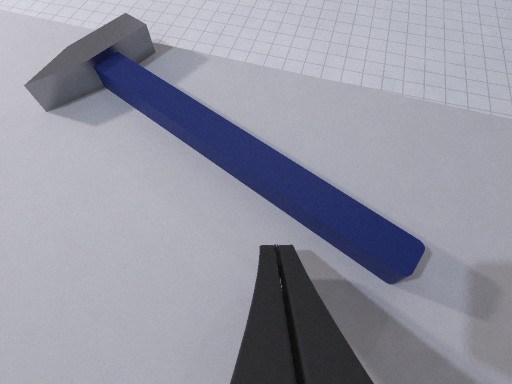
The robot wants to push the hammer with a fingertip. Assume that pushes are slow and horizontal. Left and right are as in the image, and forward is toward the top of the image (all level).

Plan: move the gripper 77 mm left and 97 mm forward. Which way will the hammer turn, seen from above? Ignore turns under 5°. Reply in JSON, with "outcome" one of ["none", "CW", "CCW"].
{"outcome": "CCW"}

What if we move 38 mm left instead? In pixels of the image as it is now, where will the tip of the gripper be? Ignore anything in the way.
[196, 251]
